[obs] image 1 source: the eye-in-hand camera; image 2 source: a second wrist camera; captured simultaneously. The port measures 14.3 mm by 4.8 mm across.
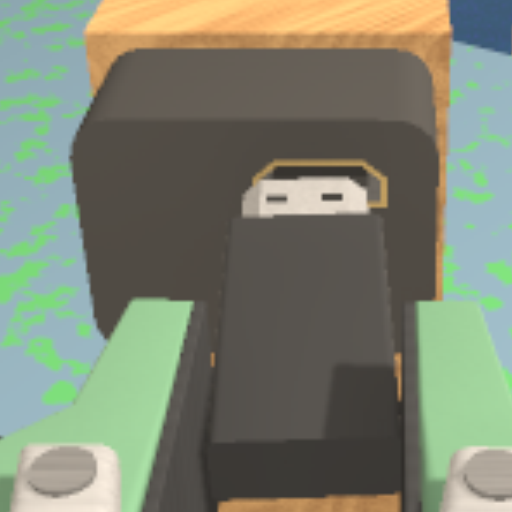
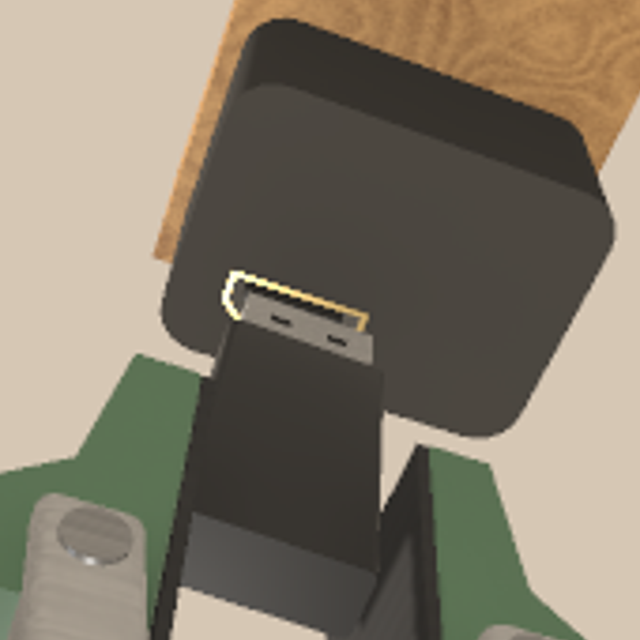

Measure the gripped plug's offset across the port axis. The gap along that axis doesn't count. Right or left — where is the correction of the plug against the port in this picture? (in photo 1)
Right
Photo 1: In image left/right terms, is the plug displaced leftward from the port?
Yes
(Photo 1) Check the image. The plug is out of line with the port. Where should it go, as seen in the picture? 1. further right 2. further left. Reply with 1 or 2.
1
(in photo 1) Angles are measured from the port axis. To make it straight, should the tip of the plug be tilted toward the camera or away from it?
The tip should be tilted 3° away from the camera.
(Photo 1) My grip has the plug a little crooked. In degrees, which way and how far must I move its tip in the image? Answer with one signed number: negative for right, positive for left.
-4°
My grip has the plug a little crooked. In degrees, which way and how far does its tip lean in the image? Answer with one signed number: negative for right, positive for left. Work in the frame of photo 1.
4°
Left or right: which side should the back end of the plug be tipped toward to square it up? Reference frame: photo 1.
Left
